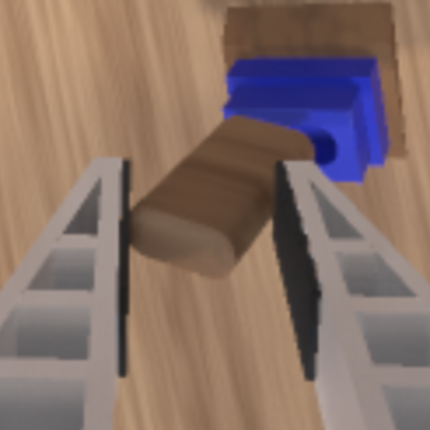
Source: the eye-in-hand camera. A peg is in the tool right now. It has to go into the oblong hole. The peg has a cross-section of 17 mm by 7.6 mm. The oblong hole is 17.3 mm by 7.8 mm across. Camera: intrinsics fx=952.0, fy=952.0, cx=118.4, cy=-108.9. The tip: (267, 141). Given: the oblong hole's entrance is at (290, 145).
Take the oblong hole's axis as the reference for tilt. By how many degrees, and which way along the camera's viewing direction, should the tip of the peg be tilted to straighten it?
4° toward the camera

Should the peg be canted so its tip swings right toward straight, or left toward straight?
Left

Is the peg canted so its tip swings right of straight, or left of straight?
Right

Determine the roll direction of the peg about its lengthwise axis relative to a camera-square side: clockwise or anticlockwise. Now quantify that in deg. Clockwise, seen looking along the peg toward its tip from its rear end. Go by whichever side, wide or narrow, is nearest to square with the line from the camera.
anticlockwise, 32 deg

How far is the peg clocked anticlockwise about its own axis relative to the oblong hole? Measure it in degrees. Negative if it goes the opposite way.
-12

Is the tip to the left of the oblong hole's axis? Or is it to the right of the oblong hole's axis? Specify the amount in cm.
left, 0.38 cm

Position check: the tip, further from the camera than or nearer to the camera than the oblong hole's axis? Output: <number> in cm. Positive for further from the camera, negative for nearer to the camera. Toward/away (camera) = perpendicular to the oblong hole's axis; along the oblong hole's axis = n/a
-0.43

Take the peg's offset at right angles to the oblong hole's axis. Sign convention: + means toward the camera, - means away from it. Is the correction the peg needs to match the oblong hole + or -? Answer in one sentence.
The correction is -.

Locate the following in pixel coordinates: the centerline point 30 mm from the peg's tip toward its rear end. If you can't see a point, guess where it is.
(196, 221)

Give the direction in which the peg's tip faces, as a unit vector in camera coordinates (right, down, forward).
[0.47, -0.16, 0.87]

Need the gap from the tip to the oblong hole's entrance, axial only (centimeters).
0.87 cm

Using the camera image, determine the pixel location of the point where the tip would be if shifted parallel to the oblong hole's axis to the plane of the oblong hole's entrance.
(280, 117)
